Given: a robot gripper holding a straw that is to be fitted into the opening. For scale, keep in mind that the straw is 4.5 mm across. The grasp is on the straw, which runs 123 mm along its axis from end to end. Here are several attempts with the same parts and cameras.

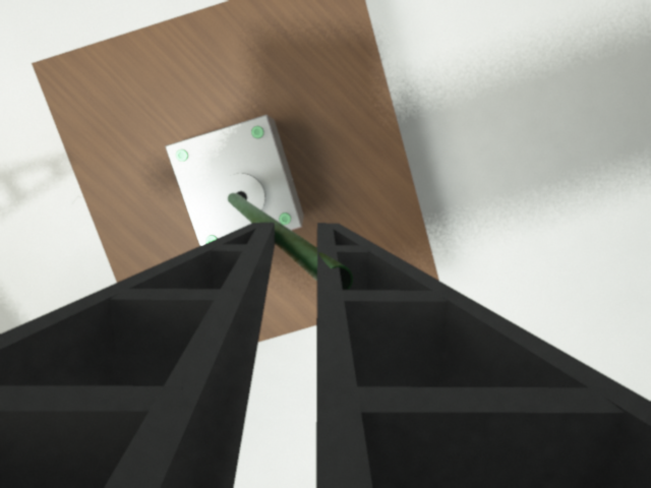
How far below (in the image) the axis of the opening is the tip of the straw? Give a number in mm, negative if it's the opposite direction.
-1.4
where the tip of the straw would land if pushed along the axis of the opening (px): (241,193)
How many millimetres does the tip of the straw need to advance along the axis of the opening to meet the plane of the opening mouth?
Unclear when looking along the axis: roughly 3 to 25 mm. A look from the side would help.

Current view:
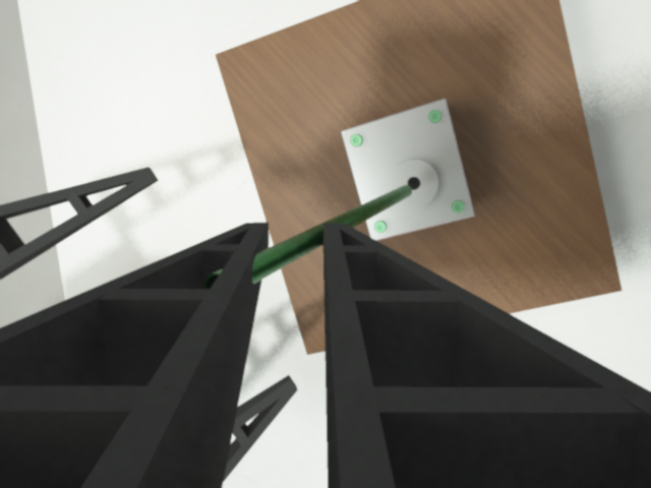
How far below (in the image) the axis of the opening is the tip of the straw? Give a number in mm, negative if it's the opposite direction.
1.3
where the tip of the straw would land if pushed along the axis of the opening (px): (408,186)
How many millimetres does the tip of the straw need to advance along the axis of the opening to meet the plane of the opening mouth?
Unclear when looking along the axis: roughly 3 to 25 mm. A look from the side would help.

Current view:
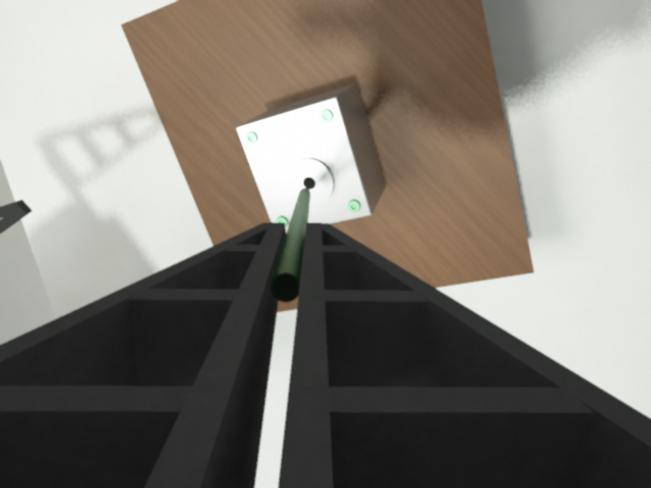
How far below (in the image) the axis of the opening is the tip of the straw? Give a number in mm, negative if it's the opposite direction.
0.6
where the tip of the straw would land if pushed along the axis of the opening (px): (312,184)
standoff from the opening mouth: 11.1 mm

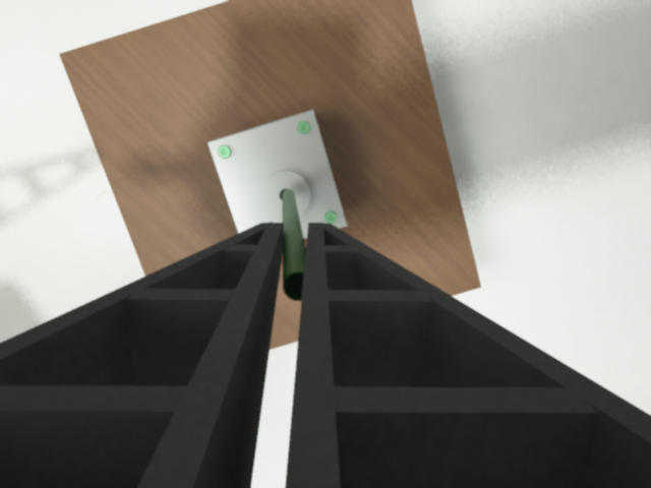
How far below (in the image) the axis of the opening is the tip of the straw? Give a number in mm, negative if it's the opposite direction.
-1.1
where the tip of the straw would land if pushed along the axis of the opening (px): (289,192)
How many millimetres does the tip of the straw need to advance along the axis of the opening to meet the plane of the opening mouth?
Unclear when looking along the axis: roughly 0 to 14 mm. A look from the side would help.
